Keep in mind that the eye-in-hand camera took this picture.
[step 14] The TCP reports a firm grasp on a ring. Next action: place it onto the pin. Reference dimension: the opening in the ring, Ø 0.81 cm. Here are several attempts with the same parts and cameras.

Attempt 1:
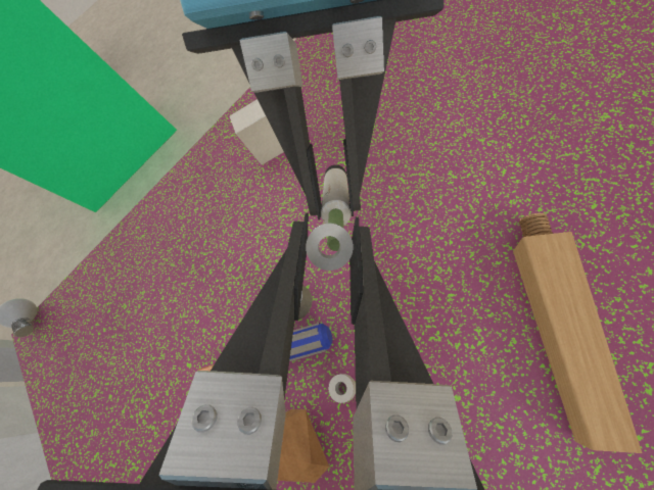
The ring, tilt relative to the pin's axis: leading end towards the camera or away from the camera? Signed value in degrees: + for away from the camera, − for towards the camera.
24
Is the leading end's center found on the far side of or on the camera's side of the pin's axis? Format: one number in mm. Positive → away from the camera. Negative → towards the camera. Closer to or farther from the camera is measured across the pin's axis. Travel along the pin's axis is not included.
-2
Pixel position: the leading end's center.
(329, 244)
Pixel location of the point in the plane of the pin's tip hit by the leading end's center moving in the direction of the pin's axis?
(329, 239)
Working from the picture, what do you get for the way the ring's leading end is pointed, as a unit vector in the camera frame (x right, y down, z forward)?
[-0.03, -0.09, 1.00]

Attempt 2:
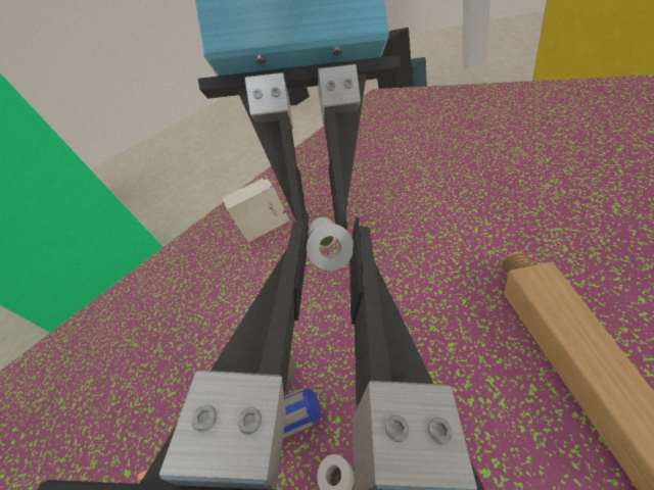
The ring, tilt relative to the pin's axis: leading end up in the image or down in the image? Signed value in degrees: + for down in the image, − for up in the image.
0
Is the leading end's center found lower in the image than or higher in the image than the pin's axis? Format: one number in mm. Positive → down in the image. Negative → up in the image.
3
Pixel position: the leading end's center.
(328, 244)
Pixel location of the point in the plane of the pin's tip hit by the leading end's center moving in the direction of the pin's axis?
(328, 244)
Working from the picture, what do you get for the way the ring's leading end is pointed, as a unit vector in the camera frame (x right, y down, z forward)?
[-0.09, -0.09, 0.99]

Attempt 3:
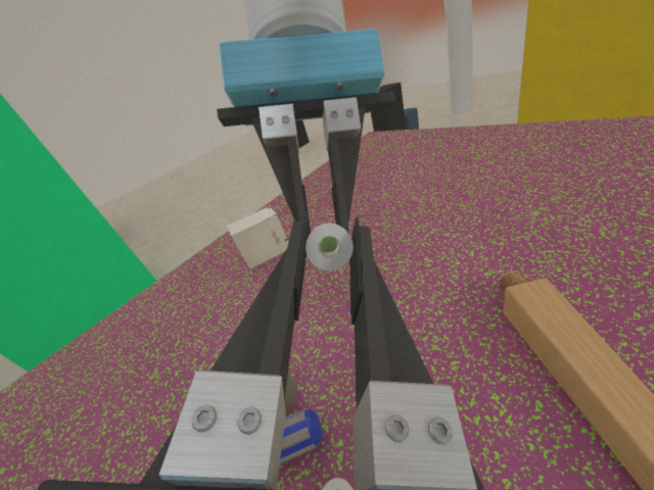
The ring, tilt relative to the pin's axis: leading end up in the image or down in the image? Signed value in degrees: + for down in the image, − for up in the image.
-8
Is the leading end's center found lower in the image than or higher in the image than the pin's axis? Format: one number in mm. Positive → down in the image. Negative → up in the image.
1
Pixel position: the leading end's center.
(329, 244)
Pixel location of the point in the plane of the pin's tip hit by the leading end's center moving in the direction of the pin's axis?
(327, 245)
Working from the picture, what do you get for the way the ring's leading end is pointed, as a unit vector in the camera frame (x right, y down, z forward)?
[-0.03, -0.09, 1.00]

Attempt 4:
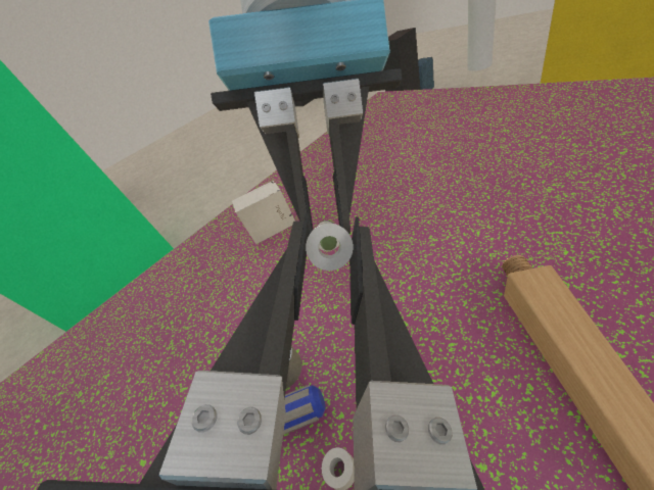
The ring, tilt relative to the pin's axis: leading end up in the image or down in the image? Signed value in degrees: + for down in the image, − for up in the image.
0
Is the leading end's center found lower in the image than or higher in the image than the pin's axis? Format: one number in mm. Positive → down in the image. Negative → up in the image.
0
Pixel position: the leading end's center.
(329, 244)
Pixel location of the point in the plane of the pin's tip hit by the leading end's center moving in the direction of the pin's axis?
(328, 242)
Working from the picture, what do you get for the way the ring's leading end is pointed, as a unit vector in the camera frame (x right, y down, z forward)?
[-0.03, -0.09, 1.00]
